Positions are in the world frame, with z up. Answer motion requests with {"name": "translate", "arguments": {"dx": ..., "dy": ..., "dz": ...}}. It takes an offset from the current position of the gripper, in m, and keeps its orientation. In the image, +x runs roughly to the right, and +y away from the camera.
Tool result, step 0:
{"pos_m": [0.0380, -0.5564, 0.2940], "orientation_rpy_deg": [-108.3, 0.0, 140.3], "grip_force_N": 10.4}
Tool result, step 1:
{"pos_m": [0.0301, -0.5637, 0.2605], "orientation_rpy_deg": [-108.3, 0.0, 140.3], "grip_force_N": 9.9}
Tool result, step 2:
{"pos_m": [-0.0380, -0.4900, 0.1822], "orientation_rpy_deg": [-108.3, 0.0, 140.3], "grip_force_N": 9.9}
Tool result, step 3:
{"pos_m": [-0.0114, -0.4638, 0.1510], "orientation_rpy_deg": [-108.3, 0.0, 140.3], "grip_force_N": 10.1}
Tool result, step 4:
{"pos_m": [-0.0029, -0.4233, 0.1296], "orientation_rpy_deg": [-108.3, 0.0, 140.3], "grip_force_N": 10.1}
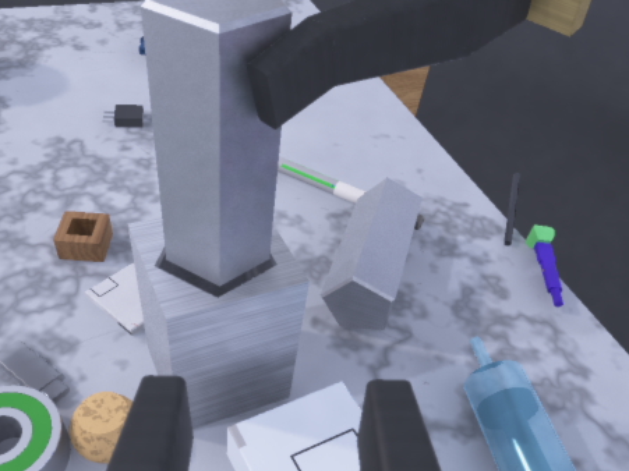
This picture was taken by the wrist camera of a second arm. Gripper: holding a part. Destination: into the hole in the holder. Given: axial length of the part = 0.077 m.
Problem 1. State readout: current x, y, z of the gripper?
[-0.0029, -0.4233, 0.1296]

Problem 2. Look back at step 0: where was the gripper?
[0.0380, -0.5564, 0.2940]

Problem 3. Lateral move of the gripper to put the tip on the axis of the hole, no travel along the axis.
{"name": "translate", "arguments": {"dx": -0.0006, "dy": -0.0003, "dz": 0.0000}}

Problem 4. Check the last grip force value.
10.1 N
